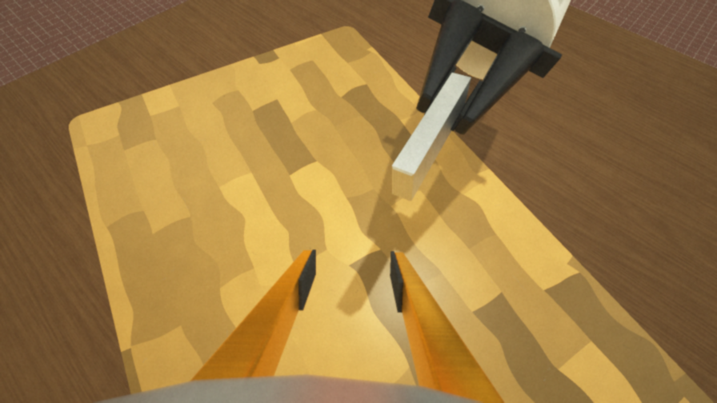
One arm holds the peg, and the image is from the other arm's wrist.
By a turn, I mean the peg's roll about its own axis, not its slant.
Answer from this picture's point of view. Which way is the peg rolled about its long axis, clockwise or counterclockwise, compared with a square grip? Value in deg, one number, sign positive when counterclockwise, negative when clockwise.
16
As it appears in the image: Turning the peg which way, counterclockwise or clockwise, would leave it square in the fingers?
Clockwise
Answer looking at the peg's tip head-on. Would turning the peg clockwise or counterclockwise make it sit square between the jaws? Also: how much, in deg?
16° clockwise
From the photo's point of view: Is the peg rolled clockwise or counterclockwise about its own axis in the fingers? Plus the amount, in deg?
16° counterclockwise
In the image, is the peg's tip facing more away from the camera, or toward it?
Toward
